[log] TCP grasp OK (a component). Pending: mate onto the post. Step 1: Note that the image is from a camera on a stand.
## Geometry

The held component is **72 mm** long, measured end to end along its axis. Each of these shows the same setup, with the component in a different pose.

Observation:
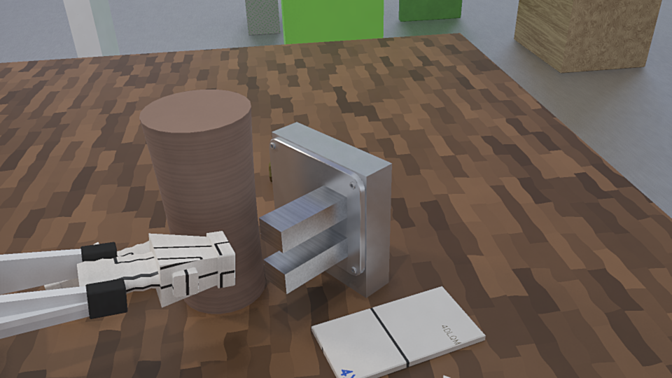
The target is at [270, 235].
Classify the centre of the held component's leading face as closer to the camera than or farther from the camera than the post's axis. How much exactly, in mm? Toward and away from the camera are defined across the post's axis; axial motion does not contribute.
0.0 mm

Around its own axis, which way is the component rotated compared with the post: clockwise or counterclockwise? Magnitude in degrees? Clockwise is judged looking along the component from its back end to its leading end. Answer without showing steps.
Counterclockwise, 2°
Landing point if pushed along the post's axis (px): [270, 235]
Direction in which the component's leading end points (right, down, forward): [0.91, -0.11, 0.41]

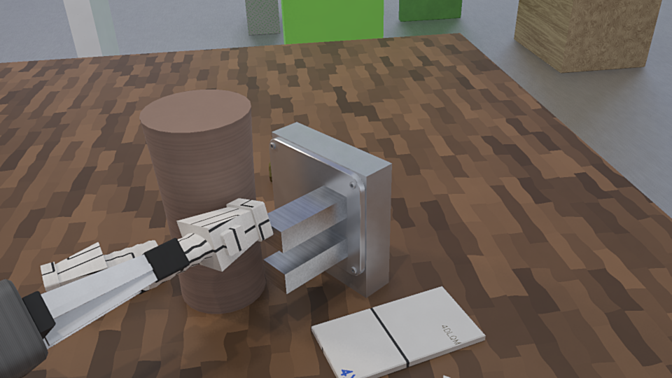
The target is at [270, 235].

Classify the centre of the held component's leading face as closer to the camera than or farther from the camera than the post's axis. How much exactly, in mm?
Farther, 1.1 mm

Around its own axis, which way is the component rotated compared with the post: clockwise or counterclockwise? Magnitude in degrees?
Counterclockwise, 17°
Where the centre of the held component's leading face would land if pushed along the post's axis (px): [259, 214]
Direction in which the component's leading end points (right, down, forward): [0.70, -0.38, 0.60]

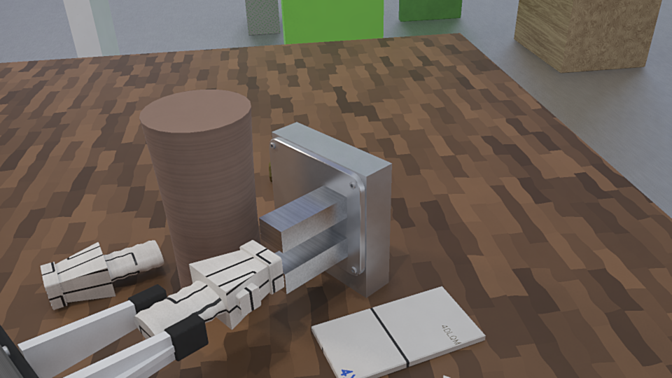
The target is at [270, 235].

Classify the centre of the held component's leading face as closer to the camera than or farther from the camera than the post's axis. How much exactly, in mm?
Closer, 2.4 mm

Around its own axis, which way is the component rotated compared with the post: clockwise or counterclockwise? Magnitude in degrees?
Counterclockwise, 1°
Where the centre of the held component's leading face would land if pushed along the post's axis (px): [283, 254]
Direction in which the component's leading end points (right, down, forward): [0.71, -0.37, 0.59]

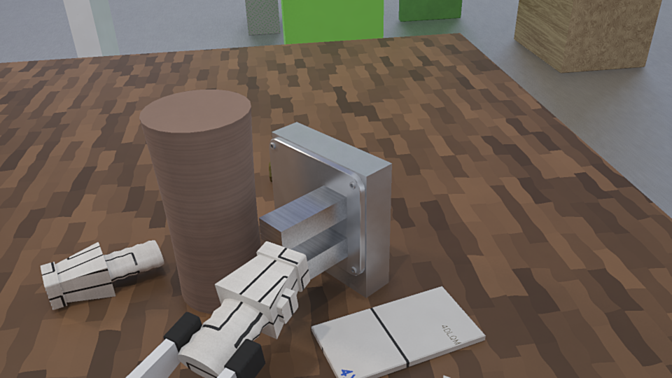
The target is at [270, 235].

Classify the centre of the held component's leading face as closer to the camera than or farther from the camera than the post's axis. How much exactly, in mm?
Closer, 16.1 mm

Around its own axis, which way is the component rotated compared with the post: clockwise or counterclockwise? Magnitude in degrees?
Clockwise, 2°
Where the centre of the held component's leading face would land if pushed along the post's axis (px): [297, 255]
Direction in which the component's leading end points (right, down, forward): [0.49, -0.57, 0.65]

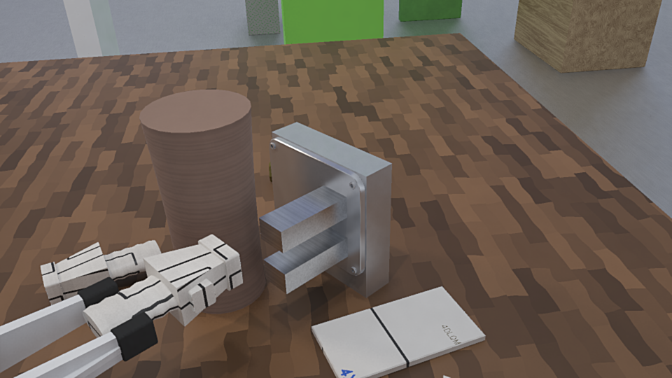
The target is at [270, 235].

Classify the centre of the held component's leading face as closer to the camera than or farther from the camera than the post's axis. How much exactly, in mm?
0.0 mm

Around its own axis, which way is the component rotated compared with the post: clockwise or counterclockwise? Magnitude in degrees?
0°
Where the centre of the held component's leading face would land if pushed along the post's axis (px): [270, 235]
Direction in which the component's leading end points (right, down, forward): [0.73, -0.37, 0.58]

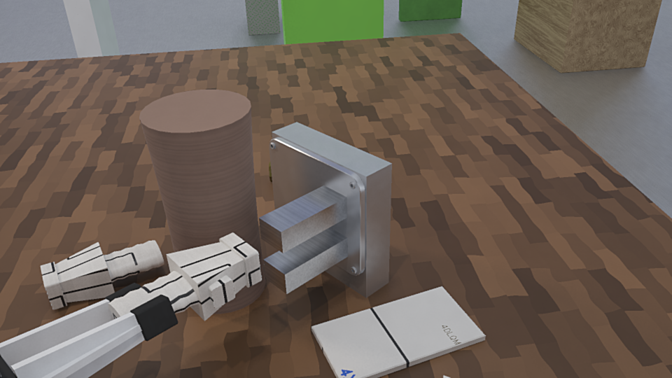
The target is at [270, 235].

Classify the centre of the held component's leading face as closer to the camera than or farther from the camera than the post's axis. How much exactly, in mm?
Farther, 3.4 mm

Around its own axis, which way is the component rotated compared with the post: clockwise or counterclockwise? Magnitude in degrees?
Counterclockwise, 1°
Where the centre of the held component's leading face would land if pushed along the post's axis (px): [271, 243]
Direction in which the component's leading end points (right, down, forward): [0.76, -0.36, 0.55]
